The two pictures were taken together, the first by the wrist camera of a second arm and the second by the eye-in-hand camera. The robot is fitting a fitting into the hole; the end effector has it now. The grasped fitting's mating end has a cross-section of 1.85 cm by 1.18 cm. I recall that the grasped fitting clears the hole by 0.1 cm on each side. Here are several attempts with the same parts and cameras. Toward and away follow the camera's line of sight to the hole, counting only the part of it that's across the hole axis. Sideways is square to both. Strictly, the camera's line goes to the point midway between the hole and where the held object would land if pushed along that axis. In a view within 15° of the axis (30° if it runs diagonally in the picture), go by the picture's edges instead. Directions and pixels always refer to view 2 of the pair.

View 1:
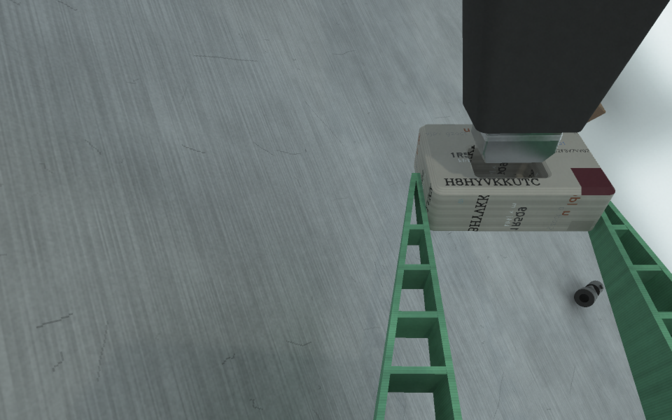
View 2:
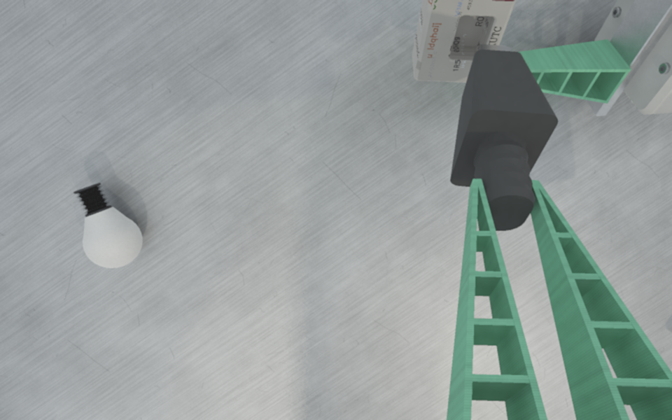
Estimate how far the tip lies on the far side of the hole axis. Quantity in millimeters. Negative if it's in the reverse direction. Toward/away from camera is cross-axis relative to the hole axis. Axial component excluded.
6
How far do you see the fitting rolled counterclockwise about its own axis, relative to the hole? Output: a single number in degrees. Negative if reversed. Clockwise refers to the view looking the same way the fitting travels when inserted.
1
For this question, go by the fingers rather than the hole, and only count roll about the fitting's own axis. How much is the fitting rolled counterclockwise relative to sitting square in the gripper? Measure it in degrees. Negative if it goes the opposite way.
0
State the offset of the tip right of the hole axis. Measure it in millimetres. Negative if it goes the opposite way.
4

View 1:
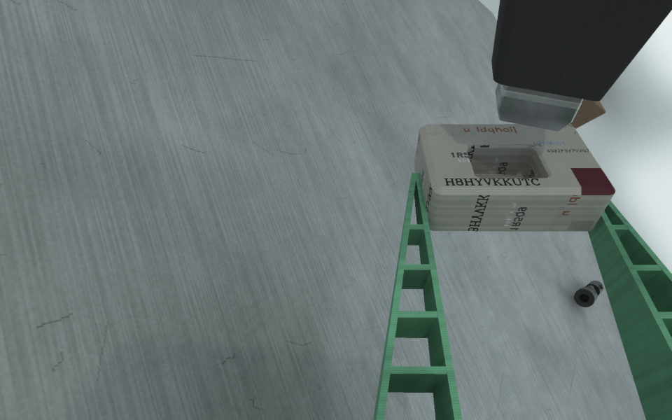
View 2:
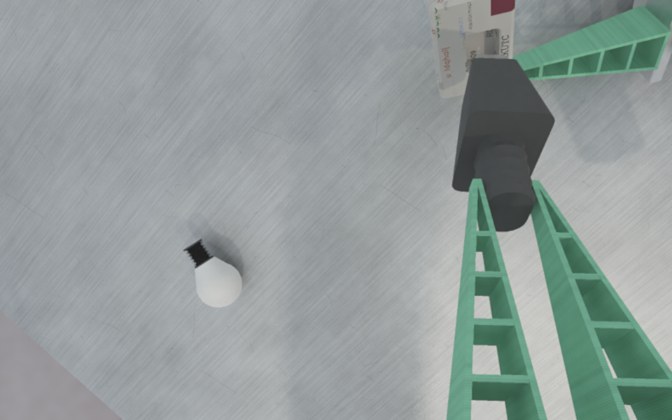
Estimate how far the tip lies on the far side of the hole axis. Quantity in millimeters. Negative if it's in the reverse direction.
-2
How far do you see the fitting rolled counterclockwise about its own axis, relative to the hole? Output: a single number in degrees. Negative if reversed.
-13
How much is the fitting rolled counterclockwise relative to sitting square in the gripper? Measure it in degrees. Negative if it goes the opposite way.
2
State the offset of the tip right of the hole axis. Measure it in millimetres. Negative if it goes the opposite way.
-1

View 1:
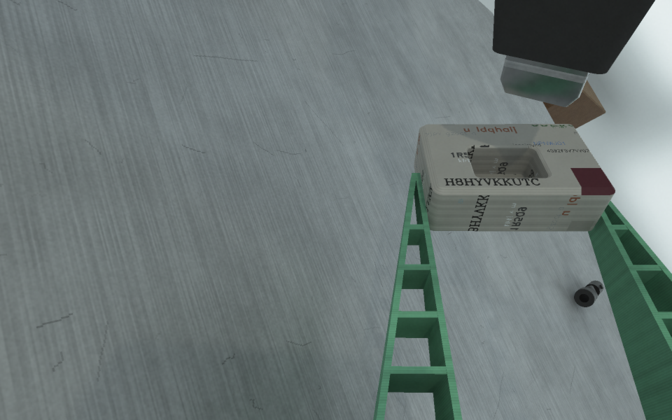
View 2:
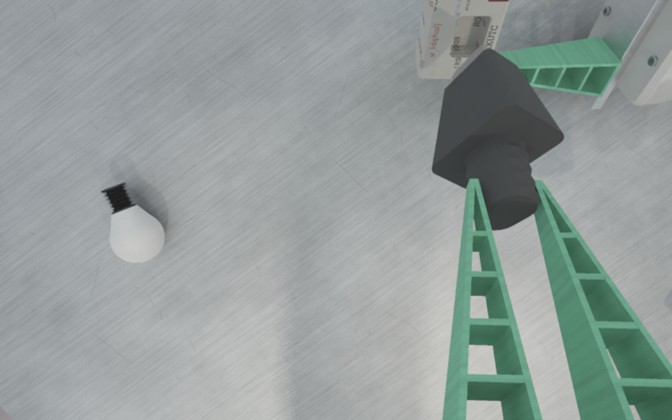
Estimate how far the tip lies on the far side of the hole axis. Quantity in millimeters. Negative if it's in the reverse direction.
-3
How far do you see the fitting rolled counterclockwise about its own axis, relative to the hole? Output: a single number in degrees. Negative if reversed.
-31
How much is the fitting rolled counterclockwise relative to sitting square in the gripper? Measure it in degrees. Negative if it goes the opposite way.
-31

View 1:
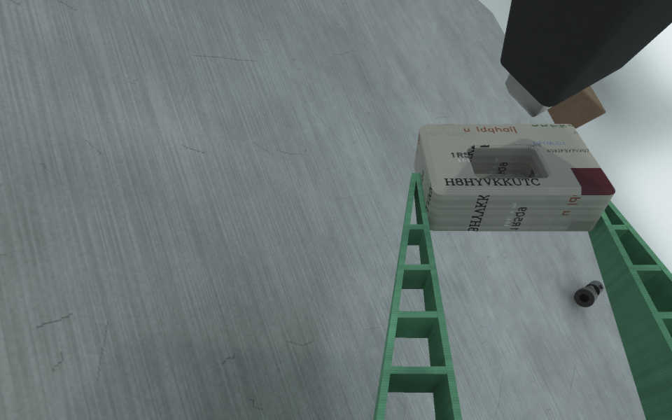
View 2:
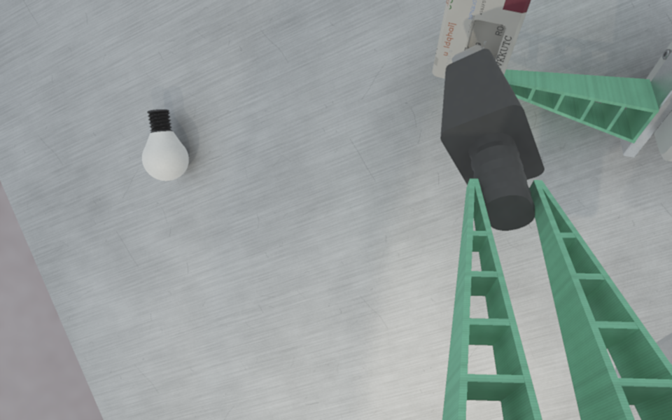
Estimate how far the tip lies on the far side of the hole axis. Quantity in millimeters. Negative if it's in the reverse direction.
-4
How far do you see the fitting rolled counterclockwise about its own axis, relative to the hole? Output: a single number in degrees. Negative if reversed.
31
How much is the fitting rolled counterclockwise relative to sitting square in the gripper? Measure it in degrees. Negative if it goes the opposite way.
31
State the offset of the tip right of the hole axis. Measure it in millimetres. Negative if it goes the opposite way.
-2
